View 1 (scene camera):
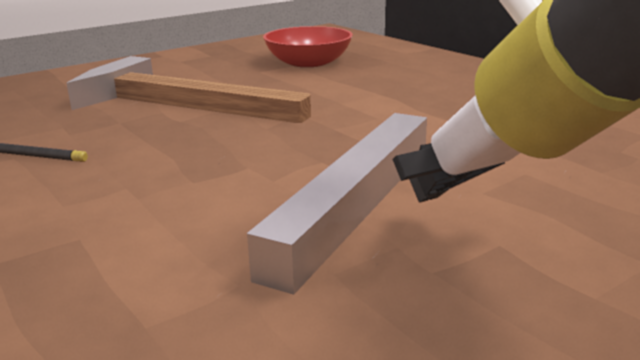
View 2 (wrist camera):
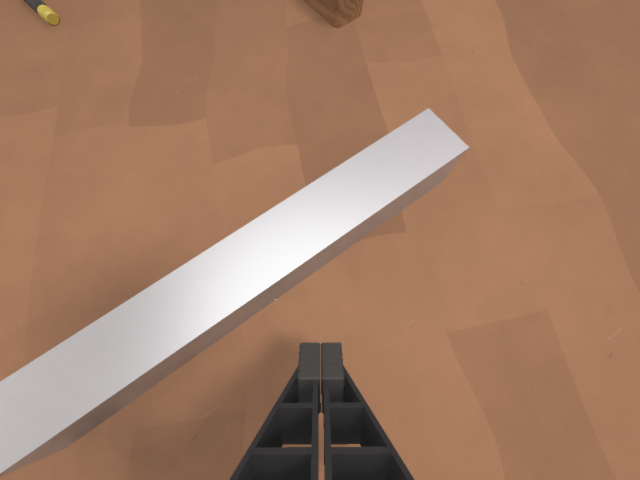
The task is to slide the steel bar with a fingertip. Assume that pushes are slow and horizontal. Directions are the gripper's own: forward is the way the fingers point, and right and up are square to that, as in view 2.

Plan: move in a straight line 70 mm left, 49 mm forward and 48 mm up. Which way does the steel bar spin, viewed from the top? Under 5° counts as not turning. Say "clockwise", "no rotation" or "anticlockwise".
clockwise
